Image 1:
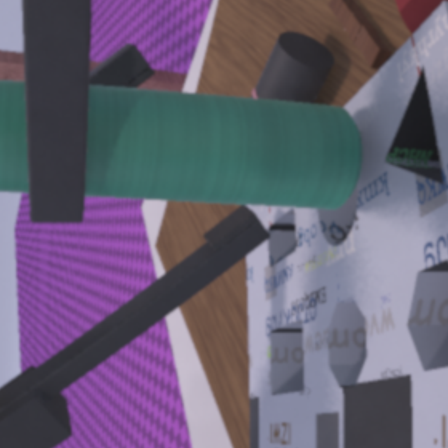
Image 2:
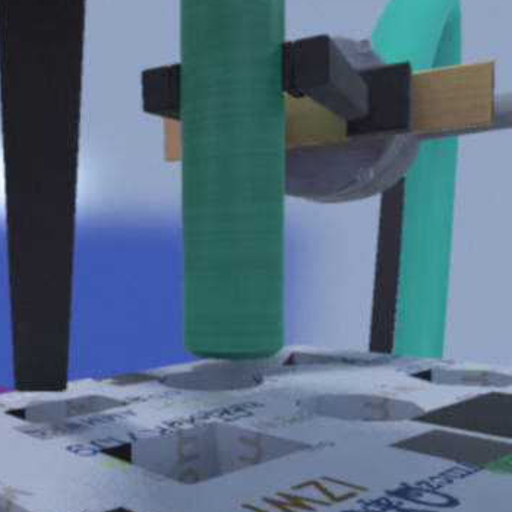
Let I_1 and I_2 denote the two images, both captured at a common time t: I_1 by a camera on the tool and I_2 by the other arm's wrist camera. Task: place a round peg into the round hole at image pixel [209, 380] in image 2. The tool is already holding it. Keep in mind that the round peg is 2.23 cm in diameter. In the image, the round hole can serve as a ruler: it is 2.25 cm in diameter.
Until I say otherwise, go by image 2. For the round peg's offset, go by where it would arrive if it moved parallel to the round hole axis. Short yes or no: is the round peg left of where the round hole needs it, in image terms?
No
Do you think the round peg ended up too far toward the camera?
No
